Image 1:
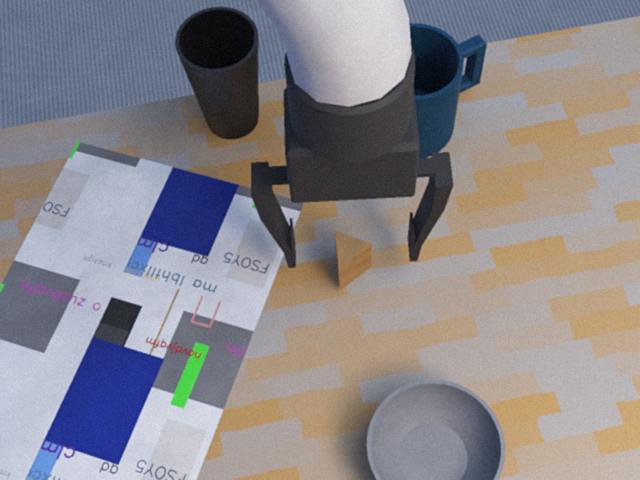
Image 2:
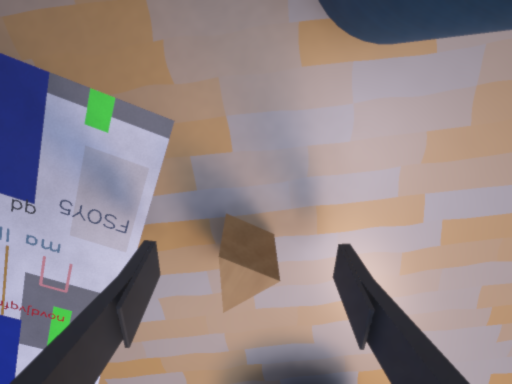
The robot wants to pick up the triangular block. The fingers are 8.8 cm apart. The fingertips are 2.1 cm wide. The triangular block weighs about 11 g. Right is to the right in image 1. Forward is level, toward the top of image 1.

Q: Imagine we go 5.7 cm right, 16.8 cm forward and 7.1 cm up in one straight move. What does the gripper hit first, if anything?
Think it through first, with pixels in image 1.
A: Path of the gripper's tip: [352, 252] to [420, 23]
Height above the table: 2.5 cm to 9.6 cm
After 11.2 cm, a finger hits the mug at [448, 89].
Answer: The mug
